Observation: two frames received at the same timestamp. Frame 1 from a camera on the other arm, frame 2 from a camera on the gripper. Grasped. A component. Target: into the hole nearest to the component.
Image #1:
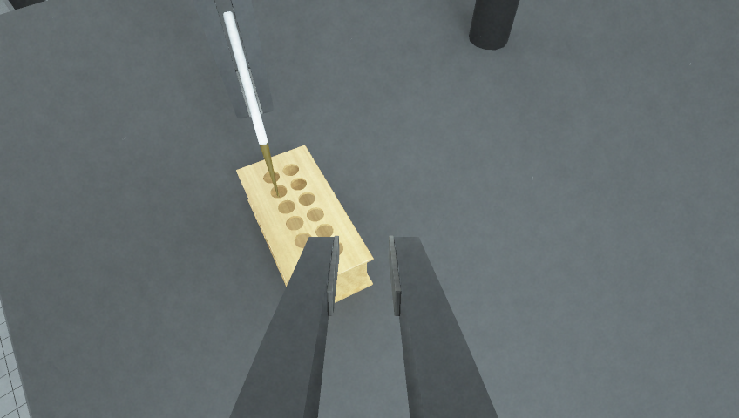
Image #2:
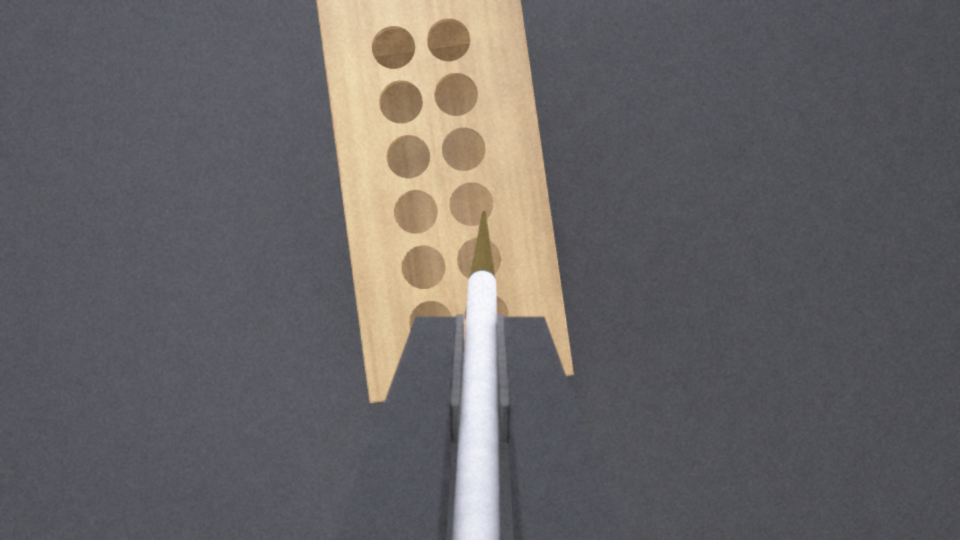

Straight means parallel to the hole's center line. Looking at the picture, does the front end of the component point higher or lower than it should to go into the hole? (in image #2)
higher
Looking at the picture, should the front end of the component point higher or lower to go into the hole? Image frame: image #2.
lower
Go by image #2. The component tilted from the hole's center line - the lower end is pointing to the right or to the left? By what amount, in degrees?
right, 1°
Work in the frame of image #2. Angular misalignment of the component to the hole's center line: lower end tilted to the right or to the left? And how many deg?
right, 1°
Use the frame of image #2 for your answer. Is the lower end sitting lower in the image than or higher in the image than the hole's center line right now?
lower
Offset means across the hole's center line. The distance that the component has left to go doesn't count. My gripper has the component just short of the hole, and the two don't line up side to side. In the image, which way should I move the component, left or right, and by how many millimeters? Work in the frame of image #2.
Left, 3.2 mm
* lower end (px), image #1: (278, 196)
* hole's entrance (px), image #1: (286, 206)
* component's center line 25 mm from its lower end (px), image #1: (268, 160)
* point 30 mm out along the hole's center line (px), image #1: (278, 177)
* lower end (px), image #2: (483, 212)
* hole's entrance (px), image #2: (471, 204)
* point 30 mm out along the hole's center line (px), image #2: (469, 185)
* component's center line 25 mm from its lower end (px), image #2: (482, 257)
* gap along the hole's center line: 8.4 mm
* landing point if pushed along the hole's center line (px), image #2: (483, 216)
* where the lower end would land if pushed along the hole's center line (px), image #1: (280, 204)
